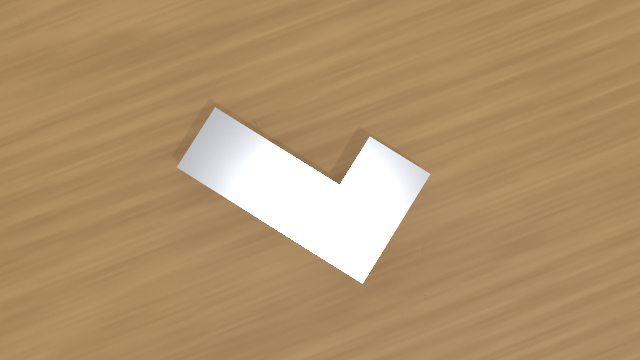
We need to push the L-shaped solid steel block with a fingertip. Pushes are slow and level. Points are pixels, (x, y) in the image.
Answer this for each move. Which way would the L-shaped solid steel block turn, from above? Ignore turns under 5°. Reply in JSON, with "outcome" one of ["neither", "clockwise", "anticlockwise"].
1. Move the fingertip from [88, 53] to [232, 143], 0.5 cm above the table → {"outcome": "neither"}
